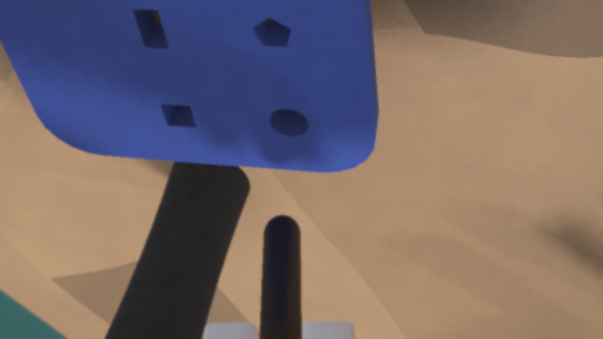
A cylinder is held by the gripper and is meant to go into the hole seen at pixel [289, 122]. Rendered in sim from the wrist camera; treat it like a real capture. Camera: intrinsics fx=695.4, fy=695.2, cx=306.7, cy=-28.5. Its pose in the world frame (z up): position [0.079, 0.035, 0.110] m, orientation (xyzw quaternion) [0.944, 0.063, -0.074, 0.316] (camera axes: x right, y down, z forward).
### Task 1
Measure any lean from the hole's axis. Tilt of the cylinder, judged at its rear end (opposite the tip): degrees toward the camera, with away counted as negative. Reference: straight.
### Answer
5°
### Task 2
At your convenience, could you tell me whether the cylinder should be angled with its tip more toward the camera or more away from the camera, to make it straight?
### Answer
Toward
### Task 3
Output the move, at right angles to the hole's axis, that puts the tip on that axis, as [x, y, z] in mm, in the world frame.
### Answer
[-1.8, 14.1, 0.0]
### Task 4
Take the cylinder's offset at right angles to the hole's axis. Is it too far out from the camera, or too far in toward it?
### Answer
Too far out from the camera, 13.9 mm.
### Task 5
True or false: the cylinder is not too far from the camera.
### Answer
False
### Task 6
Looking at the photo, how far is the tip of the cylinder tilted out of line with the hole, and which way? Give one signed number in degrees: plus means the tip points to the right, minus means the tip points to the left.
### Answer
-11°
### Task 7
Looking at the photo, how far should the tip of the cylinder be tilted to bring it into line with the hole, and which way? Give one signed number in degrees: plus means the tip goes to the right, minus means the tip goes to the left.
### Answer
11°
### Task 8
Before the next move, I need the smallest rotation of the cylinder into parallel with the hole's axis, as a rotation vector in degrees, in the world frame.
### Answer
[4, -11, 0]
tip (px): [282, 218]
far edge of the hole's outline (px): [286, 135]
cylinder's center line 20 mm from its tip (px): [280, 321]
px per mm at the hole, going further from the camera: 3.5
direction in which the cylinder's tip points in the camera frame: [-0.02, -0.55, 0.83]
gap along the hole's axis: 11.2 mm
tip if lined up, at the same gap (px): [276, 170]
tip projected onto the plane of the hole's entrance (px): [293, 170]
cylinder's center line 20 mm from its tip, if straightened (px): [257, 323]
